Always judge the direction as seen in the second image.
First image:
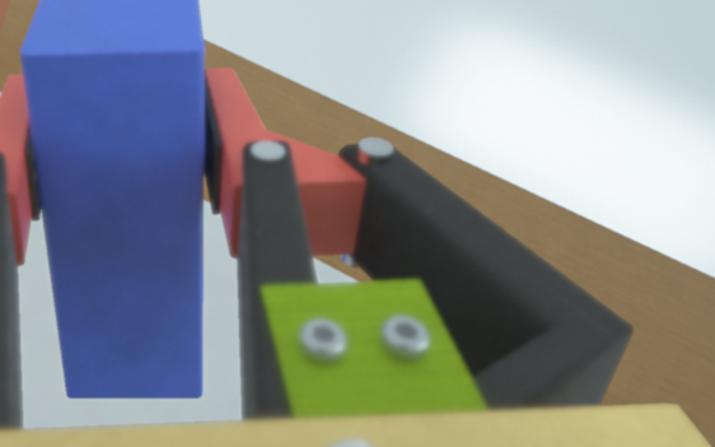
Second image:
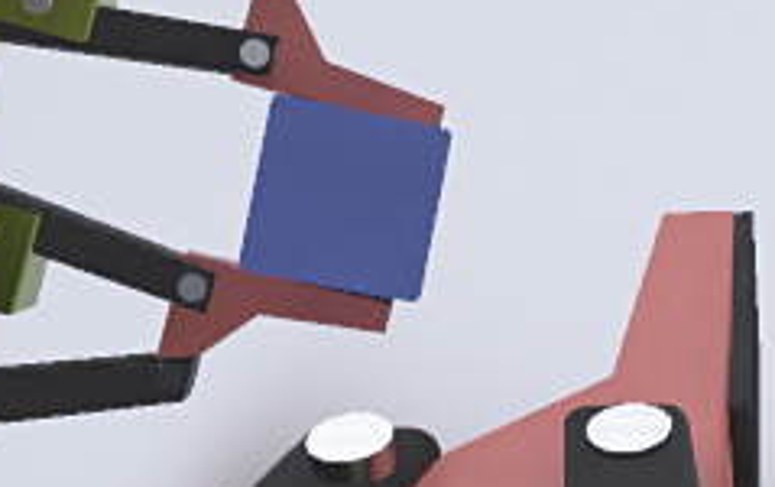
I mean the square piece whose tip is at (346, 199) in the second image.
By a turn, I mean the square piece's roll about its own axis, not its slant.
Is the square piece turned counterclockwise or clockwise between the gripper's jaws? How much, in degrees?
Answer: Counterclockwise, 4°
